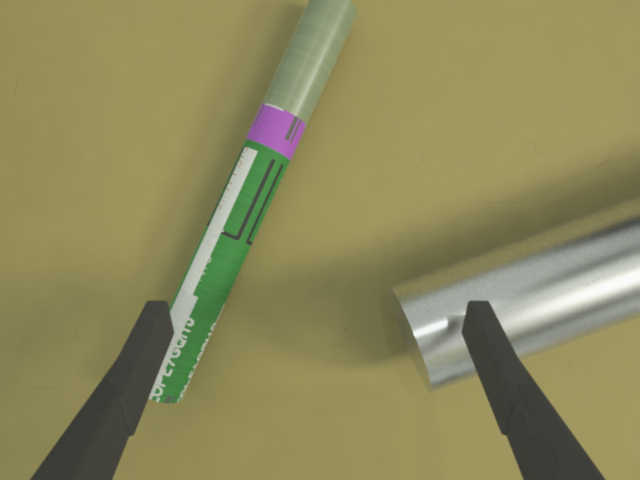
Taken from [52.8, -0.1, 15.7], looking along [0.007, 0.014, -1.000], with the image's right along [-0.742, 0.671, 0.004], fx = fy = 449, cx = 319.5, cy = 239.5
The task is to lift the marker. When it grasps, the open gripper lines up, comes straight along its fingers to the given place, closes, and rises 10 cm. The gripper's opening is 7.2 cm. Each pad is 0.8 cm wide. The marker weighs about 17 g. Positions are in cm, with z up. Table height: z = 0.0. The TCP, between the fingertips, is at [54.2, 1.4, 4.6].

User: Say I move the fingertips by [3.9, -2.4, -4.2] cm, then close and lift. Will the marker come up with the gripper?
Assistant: Yes.

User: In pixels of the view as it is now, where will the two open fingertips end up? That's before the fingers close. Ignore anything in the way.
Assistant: [80, 319] and [291, 319]

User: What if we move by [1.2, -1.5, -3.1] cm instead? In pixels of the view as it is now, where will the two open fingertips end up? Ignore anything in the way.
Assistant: [143, 287] and [370, 287]

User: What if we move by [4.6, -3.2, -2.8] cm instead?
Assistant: [20, 324] and [254, 324]

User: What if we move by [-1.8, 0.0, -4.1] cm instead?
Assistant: [250, 259] and [463, 259]

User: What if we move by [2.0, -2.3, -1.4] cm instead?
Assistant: [78, 295] and [337, 295]

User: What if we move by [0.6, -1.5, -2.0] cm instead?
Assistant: [144, 279] and [392, 279]

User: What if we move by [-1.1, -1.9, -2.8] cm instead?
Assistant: [186, 229] and [421, 229]

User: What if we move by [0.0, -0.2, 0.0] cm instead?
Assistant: [167, 312] and [459, 311]
